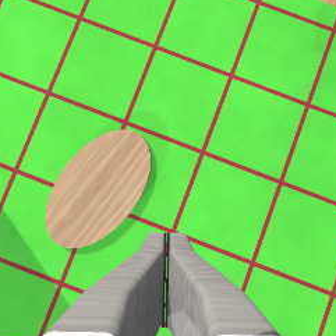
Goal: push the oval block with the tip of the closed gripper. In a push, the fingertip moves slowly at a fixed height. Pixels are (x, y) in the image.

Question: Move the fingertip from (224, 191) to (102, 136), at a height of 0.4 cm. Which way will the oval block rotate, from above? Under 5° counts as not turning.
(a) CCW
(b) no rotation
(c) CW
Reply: a
